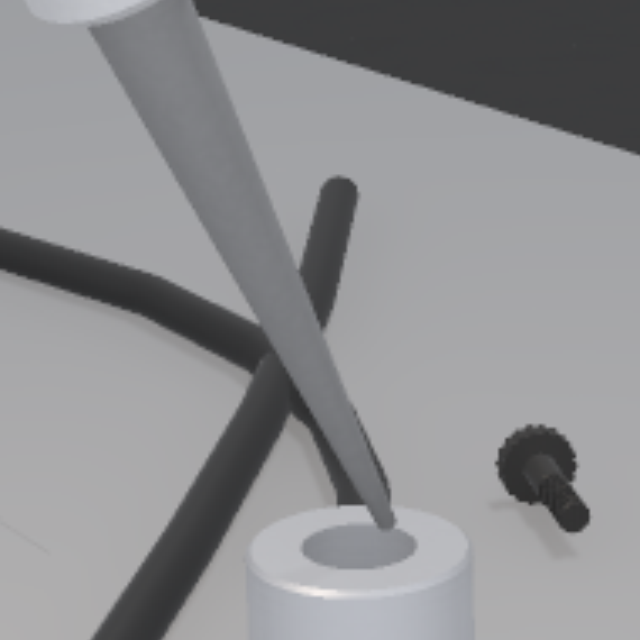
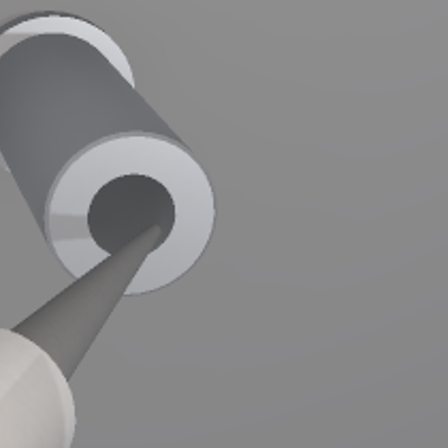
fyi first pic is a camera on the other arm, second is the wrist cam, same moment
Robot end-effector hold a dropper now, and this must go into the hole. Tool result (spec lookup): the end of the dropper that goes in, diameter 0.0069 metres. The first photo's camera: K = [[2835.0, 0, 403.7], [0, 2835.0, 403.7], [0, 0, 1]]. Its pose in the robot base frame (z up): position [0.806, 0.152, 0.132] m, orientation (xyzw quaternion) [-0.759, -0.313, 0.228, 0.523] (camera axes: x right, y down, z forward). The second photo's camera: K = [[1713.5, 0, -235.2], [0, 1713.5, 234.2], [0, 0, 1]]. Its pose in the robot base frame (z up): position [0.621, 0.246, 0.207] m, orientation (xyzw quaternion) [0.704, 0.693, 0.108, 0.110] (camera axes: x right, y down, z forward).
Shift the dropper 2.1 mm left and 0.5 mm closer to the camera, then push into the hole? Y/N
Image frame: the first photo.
No. Tilt the dropper's tail end 19 degrees right and 17 degrees farther from the camera, pivoting on its tip. Then make that move, and slide it straight in.

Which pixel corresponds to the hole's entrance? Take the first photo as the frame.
x=359, y=546

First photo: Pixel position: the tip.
x=387, y=524

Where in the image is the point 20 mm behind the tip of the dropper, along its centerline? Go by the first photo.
x=285, y=312

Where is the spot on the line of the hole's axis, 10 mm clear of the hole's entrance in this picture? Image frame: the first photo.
x=355, y=415

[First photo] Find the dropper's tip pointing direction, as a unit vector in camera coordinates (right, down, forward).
[0.34, 0.74, 0.58]

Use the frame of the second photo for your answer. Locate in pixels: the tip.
x=153, y=231

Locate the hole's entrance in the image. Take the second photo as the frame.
x=131, y=216

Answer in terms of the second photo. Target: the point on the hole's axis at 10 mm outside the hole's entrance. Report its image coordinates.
x=154, y=249

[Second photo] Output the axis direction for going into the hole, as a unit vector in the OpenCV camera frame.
[0.00, -0.30, 0.95]

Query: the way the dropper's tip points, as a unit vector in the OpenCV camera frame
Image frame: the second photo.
[0.43, -0.26, 0.86]

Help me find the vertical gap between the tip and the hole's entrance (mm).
1.4

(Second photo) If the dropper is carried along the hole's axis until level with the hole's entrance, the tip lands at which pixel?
x=150, y=226

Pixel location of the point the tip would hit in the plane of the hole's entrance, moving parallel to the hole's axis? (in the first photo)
x=388, y=542

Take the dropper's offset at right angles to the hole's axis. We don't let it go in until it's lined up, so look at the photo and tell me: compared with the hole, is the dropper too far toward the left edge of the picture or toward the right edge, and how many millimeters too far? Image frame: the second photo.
Toward the right edge, 1.9 mm

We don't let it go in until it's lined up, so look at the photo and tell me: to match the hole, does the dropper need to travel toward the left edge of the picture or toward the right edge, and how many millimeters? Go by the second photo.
Toward the left edge, 1.9 mm
